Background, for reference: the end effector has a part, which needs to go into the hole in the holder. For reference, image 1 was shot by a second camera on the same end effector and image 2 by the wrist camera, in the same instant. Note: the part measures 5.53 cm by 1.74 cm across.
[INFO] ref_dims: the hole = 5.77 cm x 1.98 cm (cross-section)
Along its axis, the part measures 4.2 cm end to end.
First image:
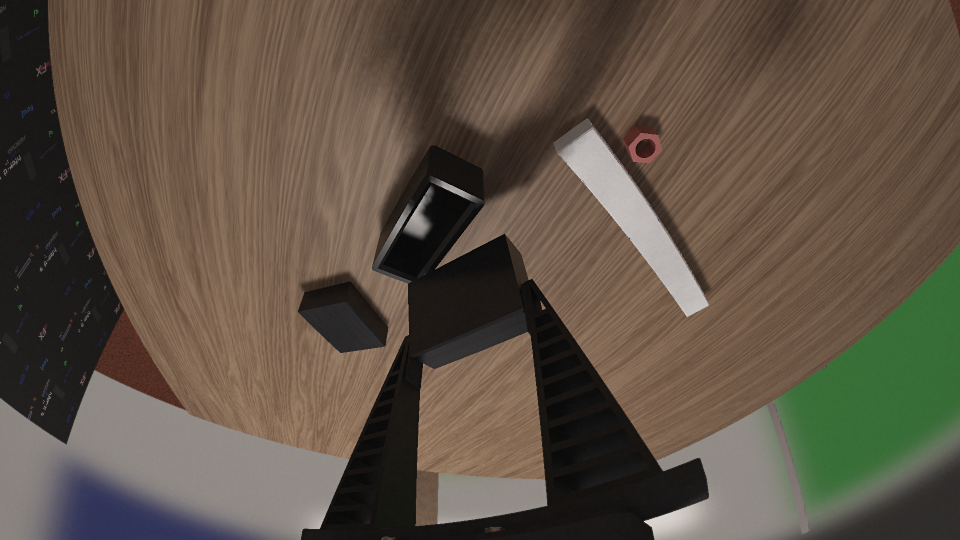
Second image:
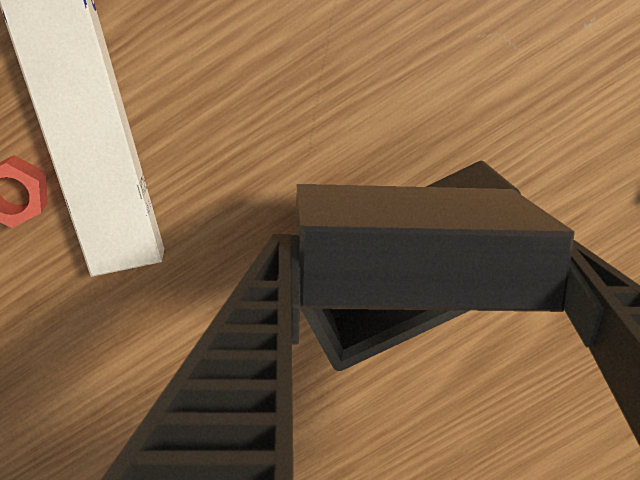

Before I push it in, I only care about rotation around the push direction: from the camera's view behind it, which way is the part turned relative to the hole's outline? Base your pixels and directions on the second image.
Clockwise
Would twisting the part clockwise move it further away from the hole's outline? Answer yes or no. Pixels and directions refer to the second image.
Yes
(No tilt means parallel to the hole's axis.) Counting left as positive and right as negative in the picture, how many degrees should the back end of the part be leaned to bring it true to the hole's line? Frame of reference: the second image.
-4°
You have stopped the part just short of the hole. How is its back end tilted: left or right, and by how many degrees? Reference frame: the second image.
Left, 4°
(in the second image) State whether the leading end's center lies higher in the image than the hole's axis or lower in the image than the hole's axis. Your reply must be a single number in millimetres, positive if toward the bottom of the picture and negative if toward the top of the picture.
-22
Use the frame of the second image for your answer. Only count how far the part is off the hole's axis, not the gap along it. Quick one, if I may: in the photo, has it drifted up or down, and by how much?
Up, 22 mm
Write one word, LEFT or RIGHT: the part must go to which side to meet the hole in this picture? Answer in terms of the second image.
RIGHT
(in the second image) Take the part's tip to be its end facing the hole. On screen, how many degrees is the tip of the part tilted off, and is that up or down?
6°, down
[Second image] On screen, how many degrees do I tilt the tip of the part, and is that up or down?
6°, up
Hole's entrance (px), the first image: (422, 238)
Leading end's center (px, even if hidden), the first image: (463, 267)
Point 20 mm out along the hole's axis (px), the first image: (418, 269)
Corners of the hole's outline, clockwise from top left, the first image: (431, 186), (471, 205), (416, 280), (382, 267)
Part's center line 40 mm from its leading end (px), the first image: (473, 338)
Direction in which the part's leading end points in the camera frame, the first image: [-0.14, -0.76, 0.64]
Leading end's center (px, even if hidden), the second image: (402, 218)
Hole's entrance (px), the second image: (423, 282)
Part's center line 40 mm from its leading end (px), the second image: (434, 267)
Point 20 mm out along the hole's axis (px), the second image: (443, 316)
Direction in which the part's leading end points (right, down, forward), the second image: [-0.06, -0.28, 0.96]
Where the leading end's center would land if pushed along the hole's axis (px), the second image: (397, 210)
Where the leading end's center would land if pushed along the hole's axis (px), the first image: (463, 258)
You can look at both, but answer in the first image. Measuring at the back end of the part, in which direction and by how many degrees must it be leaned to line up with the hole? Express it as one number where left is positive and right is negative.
+7°
